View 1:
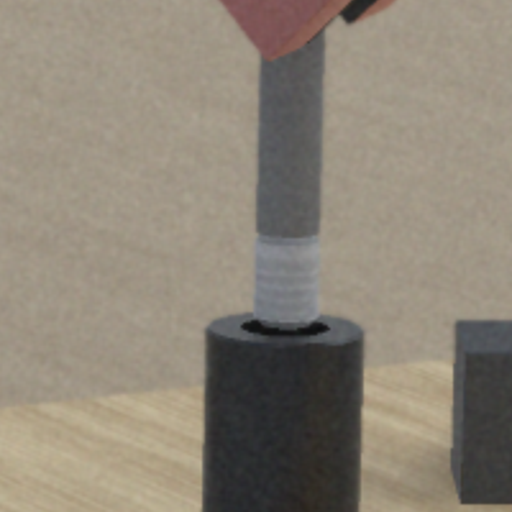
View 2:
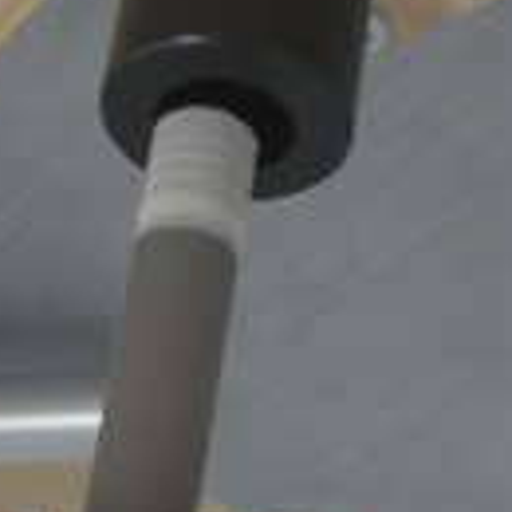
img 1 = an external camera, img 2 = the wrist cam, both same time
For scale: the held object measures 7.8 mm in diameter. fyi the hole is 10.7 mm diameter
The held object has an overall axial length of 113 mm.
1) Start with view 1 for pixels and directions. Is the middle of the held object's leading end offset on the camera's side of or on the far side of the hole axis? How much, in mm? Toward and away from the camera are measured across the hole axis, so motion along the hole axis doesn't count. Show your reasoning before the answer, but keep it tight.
View 1: leading end at [285, 323], hole at [285, 327]
View 2: leading end at [207, 131], hole at [225, 126]
Let g be the gap along the axis, d the offset away from view 1's camera, and s the offset to the right in view 1
s ≈ 0.1 mm
In view 1 it looks 0.5 mm out along the axis: 0.98 g + 0.21 d = 0.5
In view 2 it looks -1.2 mm across the axis (right is positive): -0.85 d - 0.53 s = -1.2
Solving: g = 0.2 mm, d = 1.3 mm
Answer: Far side, 1.3 mm
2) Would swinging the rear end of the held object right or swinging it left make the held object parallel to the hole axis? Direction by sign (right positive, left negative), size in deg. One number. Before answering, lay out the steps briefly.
Leading end at [285, 323]
30 mm back along its center line: [291, 76]
If it were straight, that would be at [291, 76]
The difference has a component of 0.3 px right
At about 8.43 px/mm, that's 0.3 / 8.43 = 0.0 mm
Its rear end leans asin(0.0 / 30) = 0° that way
Answer: 0
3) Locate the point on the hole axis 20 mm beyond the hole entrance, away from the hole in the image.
[289, 163]
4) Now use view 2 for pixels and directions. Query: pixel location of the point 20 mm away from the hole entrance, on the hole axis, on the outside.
[186, 356]
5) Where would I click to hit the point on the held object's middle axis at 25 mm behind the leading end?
[156, 421]
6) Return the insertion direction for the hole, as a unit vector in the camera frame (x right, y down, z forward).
[0.14, -0.91, 0.38]
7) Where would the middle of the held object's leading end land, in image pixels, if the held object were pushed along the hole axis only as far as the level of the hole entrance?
[207, 129]
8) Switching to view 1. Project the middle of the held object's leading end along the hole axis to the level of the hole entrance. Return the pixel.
[285, 324]
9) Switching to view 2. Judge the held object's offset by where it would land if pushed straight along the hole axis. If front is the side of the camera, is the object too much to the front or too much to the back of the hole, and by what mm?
Too much to the back, 0.7 mm.
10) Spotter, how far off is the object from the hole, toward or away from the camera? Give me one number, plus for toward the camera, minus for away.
-0.7 mm
